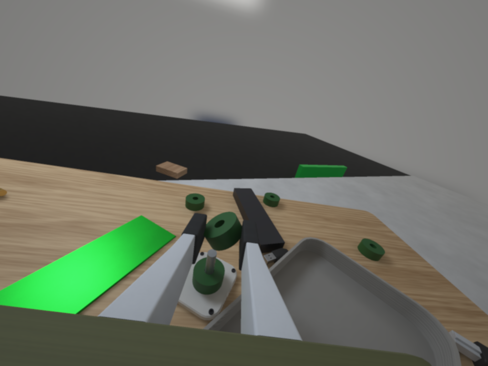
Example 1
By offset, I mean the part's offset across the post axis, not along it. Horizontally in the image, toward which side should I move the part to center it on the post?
The left.
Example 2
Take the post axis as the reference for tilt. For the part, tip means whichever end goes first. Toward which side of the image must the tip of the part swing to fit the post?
Left
